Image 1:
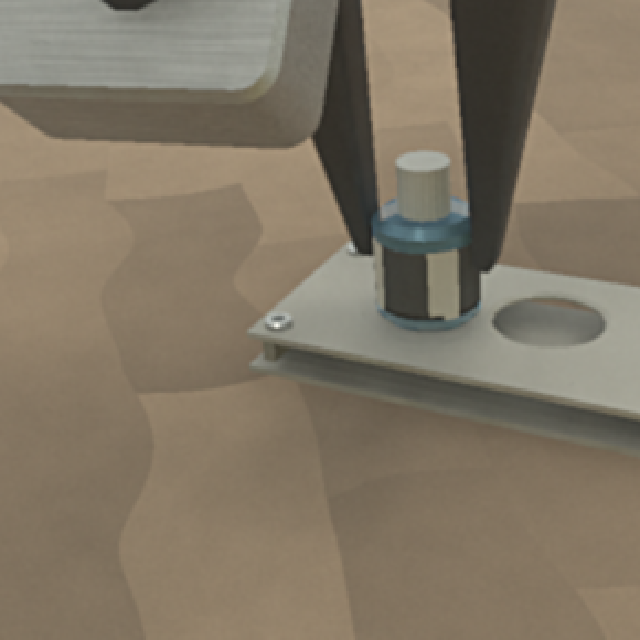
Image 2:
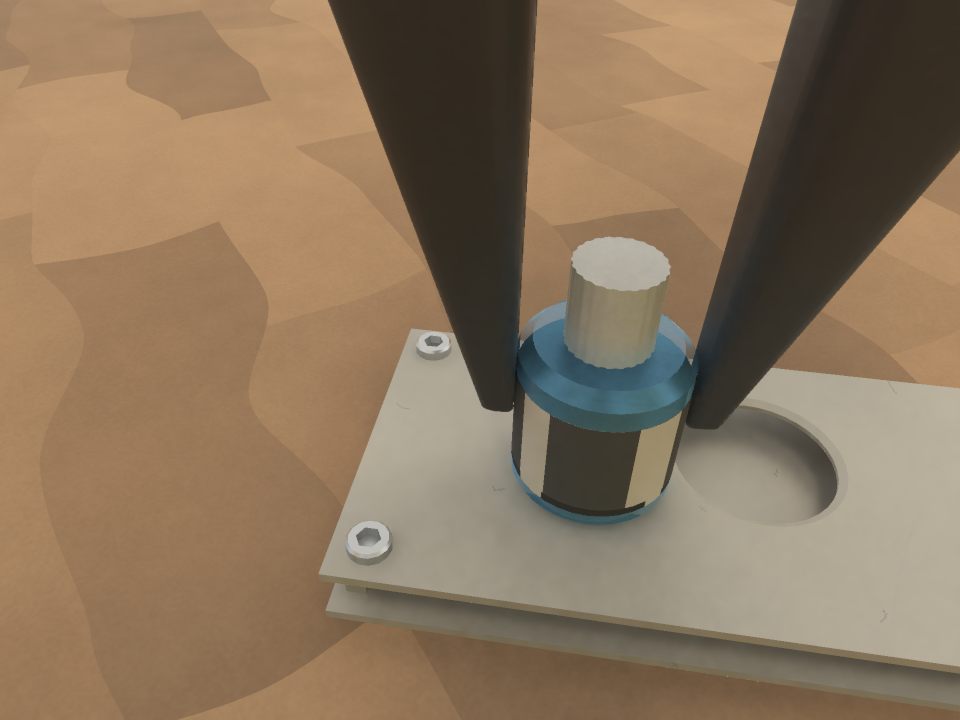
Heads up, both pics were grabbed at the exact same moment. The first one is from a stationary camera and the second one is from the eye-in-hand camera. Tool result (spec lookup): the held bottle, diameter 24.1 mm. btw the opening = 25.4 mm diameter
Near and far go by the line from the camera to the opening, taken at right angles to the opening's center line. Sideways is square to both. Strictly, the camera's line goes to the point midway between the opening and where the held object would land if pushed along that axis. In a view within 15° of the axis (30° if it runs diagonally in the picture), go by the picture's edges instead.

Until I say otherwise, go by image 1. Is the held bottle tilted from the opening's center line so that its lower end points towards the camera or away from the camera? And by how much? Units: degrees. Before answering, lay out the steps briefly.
Lower end at (429, 311)
30 mm back along its center line: (424, 192)
If it were straight, that would be at (425, 191)
The difference has a component of 1.0 px towards the camera
At about 1.67 px/mm, that's 1.0 / 1.67 = 0.6 mm
Its tail end leans asin(0.6 / 30) = 1° that way, so its lower end points away from the camera
Final answer: Away, 1°
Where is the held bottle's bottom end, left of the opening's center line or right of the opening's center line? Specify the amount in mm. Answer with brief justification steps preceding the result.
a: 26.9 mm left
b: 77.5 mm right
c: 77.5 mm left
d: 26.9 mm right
Lower end at (429, 311), opening at (548, 318)
Gap along the axis ≈ 0.4 mm
Pushed straight in, it lands at (429, 312)
Its miss has a component of 119.2 px left
Scale that way ≈ 4.43 px/mm
Offset = 119.2 / 4.43 = 26.9 mm
Final answer: a
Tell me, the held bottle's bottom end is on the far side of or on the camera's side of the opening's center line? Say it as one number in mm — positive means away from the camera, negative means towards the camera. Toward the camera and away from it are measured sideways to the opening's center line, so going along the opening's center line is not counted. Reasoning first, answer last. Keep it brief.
Image 1: lower end at (429, 311), opening at (548, 318)
Image 2: lower end at (588, 468), opening at (755, 456)
Let g be the gap along the axis, d the offset away from image 1's camera, and s the offset to the right in image 1
s ≈ -26.9 mm
In image 1 it looks 0.7 mm out along the axis: 0.89 g + 0.45 d + 0.02 s = 0.7
In image 2 it looks -21.9 mm across the axis (right is positive): -0.64 d + 0.77 s = -21.9
Solving: g = 0.5 mm, d = 1.9 mm
Final answer: 1.9
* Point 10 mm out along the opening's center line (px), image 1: (548, 278)
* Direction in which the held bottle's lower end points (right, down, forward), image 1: [0.09, 0.94, 0.33]
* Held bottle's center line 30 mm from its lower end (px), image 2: (613, 312)
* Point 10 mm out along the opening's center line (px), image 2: (771, 409)
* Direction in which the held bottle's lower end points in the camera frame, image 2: [-0.02, 0.77, 0.64]
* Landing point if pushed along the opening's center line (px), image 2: (588, 470)
